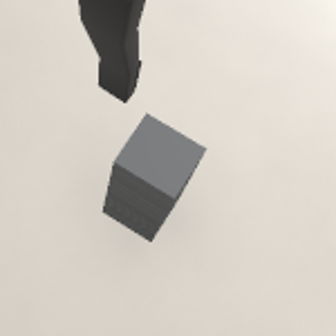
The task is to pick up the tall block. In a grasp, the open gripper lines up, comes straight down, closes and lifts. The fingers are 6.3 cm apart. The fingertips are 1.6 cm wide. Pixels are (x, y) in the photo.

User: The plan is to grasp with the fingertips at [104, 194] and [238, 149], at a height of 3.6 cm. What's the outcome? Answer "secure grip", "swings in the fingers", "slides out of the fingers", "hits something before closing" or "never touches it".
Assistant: secure grip
